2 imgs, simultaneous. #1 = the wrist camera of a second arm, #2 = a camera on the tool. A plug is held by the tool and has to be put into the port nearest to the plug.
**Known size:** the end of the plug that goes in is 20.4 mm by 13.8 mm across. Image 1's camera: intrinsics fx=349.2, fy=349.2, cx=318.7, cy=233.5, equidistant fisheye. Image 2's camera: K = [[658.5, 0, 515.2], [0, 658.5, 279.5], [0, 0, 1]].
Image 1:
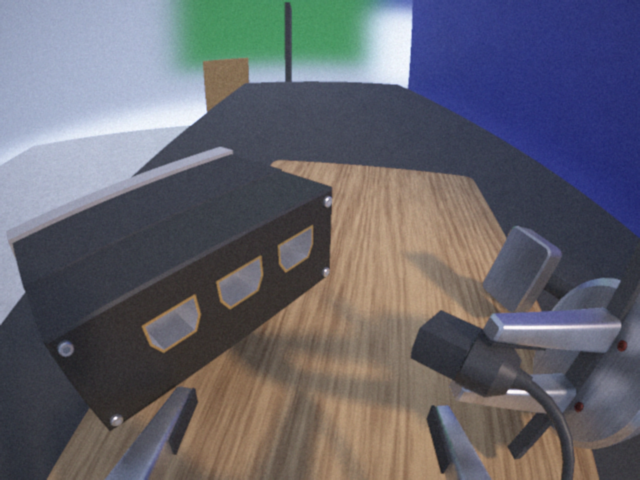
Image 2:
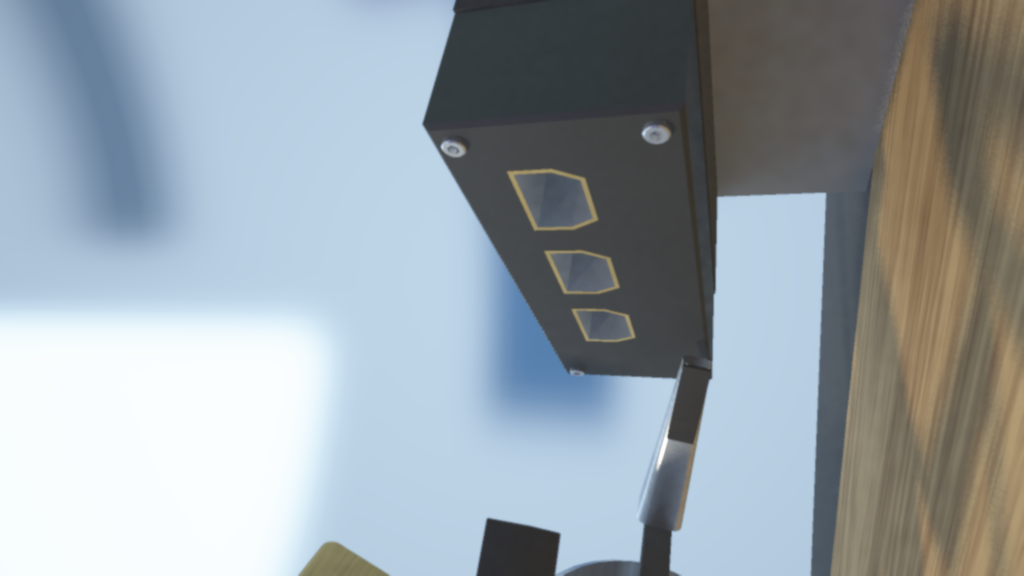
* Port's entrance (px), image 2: (556, 201)
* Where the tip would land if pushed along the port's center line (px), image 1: (279, 260)
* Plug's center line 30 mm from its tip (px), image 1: (500, 371)
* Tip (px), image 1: (424, 334)
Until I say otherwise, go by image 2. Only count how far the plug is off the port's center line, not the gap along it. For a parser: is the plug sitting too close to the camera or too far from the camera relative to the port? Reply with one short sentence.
It is too far from the camera.
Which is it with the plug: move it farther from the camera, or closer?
Move it closer to the camera, 10.5 mm.
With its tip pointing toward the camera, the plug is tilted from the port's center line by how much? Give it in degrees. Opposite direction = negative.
2
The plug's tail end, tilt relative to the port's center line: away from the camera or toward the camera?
Away
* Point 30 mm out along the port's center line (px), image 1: (350, 276)
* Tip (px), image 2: (522, 529)
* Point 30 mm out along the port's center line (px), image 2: (537, 319)
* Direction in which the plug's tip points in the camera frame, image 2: [0.17, -0.89, 0.43]
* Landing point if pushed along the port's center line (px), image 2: (567, 228)
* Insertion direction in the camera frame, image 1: [-0.77, -0.33, 0.54]
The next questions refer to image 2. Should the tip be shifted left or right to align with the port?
Left
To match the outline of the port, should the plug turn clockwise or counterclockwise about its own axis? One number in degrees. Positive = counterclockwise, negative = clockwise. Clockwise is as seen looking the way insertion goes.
18
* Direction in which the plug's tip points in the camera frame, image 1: [-0.76, -0.33, 0.57]
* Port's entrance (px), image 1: (296, 250)
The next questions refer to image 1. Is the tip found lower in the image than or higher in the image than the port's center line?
Lower
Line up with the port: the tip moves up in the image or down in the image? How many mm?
Up, 7.8 mm
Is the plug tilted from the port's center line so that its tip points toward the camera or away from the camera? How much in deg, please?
Away, 2 degrees
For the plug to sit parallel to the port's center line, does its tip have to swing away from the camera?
No
